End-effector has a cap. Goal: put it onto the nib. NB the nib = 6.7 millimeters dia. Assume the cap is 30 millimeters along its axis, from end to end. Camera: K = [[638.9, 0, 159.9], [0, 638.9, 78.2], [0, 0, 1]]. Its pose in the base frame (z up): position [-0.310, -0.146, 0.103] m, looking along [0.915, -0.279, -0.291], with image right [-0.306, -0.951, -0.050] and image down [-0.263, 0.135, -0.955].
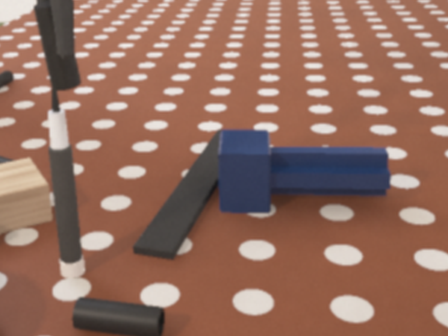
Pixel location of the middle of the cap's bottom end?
(66, 85)
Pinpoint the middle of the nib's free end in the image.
(53, 88)
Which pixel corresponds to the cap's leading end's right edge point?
(81, 82)
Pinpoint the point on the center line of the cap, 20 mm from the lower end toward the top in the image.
(55, 32)
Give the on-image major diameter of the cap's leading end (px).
30
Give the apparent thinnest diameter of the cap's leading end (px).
10
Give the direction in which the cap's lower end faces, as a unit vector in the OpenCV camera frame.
[0.15, 0.93, 0.34]
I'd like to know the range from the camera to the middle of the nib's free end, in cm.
24.0 cm
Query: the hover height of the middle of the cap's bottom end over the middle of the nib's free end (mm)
2.6
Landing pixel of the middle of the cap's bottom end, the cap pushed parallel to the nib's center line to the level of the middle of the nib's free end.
(67, 92)
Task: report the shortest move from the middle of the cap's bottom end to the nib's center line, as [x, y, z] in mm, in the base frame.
[7.5, 3.7, 0.0]
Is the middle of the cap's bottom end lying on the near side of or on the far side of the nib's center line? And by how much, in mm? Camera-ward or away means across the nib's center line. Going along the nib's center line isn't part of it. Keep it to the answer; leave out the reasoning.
7.0 mm to the near side
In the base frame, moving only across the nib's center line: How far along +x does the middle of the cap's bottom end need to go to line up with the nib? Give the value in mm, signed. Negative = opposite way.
7.5
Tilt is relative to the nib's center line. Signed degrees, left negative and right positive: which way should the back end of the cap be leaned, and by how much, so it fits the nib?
+6°
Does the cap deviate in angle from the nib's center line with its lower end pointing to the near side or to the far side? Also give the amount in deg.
2 degrees to the far side
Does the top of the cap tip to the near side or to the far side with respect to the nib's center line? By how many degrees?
2 degrees to the near side
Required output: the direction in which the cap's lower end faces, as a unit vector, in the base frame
[0.02, -0.11, -0.99]
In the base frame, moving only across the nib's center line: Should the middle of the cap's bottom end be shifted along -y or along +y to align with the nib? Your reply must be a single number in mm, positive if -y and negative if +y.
-3.7
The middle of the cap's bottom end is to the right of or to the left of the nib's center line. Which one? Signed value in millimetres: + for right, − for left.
4.7
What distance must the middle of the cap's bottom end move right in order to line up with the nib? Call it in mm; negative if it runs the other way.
-4.7
